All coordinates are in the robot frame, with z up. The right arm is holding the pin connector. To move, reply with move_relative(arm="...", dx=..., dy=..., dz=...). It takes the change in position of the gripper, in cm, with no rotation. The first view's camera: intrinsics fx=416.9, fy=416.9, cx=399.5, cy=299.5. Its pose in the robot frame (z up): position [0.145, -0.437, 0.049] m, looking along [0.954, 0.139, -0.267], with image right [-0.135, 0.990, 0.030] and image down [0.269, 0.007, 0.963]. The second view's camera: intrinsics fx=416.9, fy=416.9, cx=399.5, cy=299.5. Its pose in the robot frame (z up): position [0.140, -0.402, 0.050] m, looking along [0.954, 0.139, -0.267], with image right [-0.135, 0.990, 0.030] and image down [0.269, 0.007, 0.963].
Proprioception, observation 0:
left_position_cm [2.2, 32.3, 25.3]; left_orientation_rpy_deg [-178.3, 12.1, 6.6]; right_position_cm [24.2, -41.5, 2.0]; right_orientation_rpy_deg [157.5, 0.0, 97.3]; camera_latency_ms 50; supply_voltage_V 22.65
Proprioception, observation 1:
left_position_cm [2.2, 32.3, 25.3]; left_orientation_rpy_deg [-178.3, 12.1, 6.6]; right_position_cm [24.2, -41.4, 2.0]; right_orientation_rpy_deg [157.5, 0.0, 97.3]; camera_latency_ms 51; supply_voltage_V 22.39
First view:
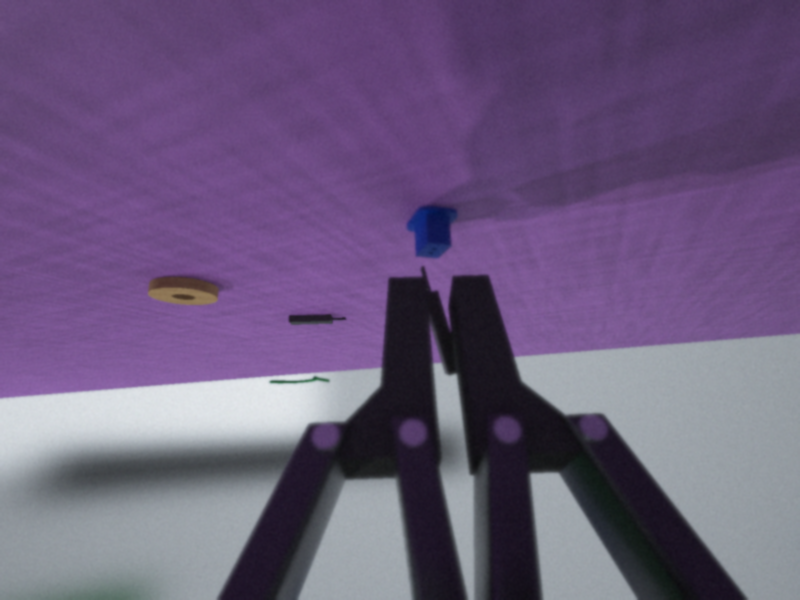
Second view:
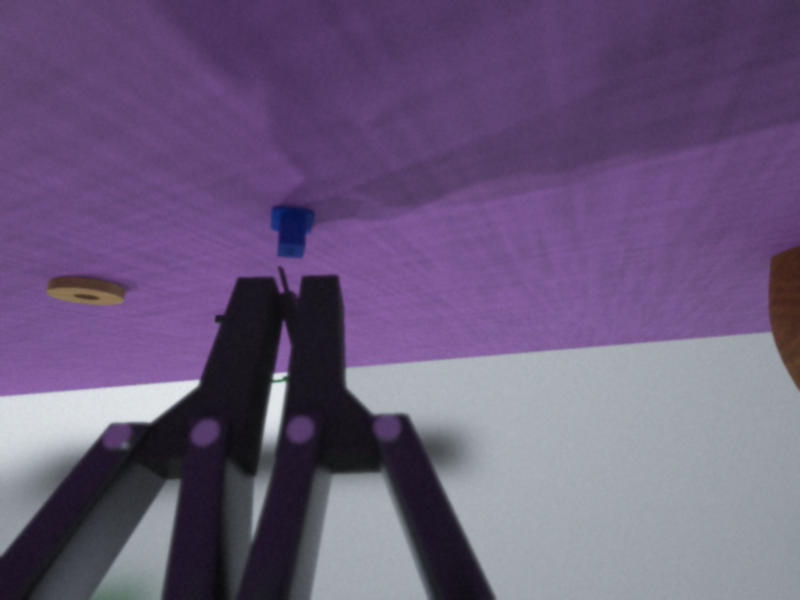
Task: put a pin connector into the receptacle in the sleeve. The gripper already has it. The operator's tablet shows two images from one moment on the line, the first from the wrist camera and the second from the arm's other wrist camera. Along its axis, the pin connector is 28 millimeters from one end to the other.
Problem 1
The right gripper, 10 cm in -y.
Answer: move_relative(arm="right", dx=0.0, dy=-10.0, dz=0.0)
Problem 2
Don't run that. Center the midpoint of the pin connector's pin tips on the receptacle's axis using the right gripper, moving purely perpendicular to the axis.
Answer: move_relative(arm="right", dx=-0.2, dy=0.3, dz=0.0)
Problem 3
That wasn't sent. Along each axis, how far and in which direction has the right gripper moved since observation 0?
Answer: [0.0, 0.1, 0.0]
